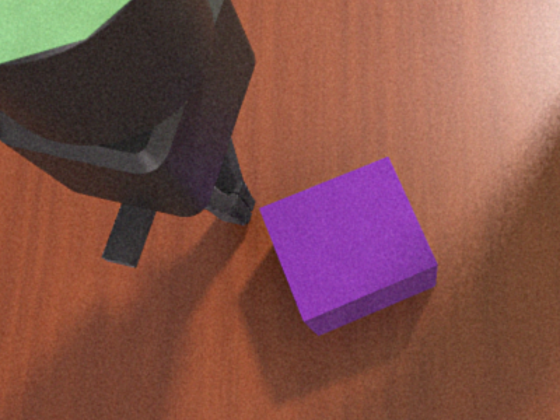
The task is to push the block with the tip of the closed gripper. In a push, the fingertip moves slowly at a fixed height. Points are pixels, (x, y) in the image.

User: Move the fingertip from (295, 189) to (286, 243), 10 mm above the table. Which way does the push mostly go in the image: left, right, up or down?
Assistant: down

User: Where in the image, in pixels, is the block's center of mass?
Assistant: (352, 249)

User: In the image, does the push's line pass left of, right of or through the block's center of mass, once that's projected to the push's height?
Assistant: Left of it

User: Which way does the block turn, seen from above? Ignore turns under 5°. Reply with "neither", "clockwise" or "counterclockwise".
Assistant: counterclockwise
